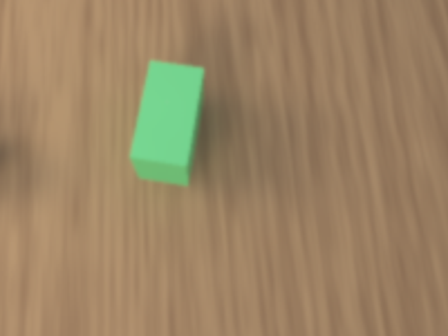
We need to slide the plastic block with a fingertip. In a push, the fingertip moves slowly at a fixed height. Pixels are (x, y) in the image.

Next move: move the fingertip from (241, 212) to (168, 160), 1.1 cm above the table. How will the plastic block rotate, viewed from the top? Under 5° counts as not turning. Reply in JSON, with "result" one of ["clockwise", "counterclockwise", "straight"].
{"result": "clockwise"}
